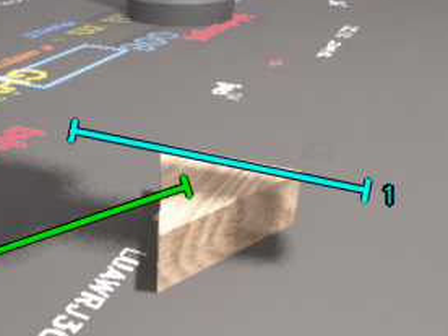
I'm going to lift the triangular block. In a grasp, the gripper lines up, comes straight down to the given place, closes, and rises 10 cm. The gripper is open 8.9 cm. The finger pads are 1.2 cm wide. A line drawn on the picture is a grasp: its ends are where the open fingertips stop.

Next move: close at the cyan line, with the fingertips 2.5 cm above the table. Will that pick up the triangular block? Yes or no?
No
